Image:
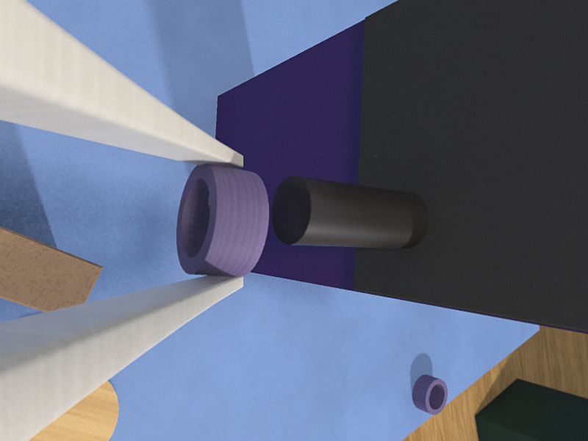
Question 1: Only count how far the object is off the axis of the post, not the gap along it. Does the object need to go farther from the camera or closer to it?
Closer to the camera, by 11.0 mm.

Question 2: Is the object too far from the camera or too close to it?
Too far from the camera, by 11.0 mm.

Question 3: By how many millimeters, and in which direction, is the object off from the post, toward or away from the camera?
11.0 mm away from the camera

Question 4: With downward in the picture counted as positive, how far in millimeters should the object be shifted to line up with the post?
-4.3 mm

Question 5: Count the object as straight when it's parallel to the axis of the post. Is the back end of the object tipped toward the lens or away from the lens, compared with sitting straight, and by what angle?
Away from the lens, 3°

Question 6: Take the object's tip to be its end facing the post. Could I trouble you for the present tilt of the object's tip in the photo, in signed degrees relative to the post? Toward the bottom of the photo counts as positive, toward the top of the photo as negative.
+3°

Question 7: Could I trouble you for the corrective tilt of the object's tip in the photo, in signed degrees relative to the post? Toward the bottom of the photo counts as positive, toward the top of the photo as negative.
-3°
